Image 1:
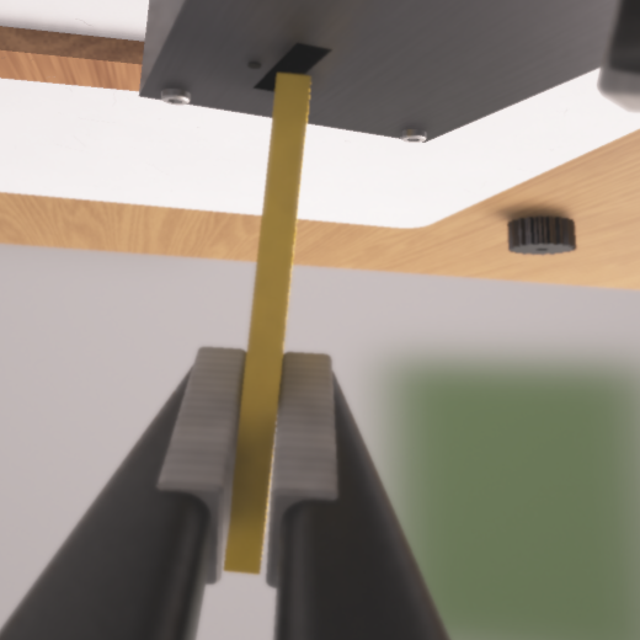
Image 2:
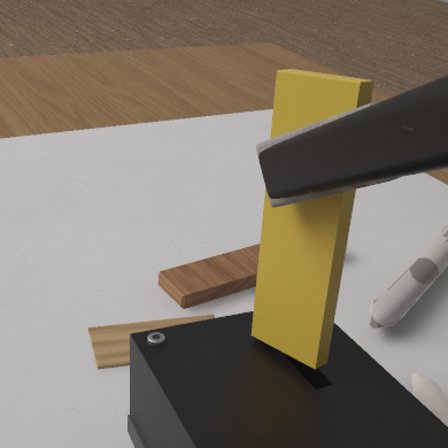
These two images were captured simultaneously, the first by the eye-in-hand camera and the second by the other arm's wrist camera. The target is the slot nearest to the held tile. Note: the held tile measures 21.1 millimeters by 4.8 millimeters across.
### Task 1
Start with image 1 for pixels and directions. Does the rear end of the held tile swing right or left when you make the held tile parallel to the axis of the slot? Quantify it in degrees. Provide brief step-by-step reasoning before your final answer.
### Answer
Leading end at (294, 92)
50 mm back along its center line: (259, 425)
If it were straight, that would be at (272, 430)
The difference has a component of 13.0 px left
At about 6.97 px/mm, that's 13.0 / 6.97 = 1.9 mm
Its rear end leans asin(1.9 / 50) = 2° that way, so its leading end points right
Final answer: Right, 2°

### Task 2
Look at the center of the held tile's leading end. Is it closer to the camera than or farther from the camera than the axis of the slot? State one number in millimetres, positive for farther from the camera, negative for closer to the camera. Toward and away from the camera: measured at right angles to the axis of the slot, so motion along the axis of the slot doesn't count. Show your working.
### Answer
Image 1: leading end at (294, 92), slot at (289, 70)
Image 2: leading end at (287, 349), slot at (301, 361)
Let g be the gap along the axis, d the offset away from image 1's camera, and s the offset to the right in image 1
s ≈ 1.0 mm
In image 1 it looks 3.3 mm out along the axis: 0.94 g + 0.34 d = 3.3
In image 2 it looks -3.9 mm across the axis (right is positive): -0.82 d - 0.57 s = -3.9
Solving: g = 2.0 mm, d = 4.1 mm
Final answer: 4.1

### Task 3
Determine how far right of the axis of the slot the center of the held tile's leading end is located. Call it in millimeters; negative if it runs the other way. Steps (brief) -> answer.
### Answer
Leading end at (294, 92), slot at (289, 70)
Gap along the axis ≈ 2.0 mm
Pushed straight in, it lands at (295, 79)
Its miss has a component of 6.5 px right
Scale that way ≈ 6.58 px/mm
Offset = 6.5 / 6.58 = 1.0 mm
Final answer: 1.0

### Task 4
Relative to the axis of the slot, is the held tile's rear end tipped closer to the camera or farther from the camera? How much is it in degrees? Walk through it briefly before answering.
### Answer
If it were straight, the held tile would be seen about 72° from end-on
It's seen about 76° from end-on
Its rear end leans 76 - 72 = 4° farther from the camera, so its leading end points closer to the camera
Final answer: Farther, 4°

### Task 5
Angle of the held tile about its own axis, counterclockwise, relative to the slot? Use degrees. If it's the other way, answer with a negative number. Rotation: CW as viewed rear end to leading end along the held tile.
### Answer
19
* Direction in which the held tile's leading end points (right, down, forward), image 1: [0.10, -0.99, 0.12]
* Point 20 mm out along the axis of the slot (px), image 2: (313, 294)
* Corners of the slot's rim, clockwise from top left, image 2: (271, 340), (288, 337), (333, 385), (315, 389)
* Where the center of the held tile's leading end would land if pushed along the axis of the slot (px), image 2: (286, 355)
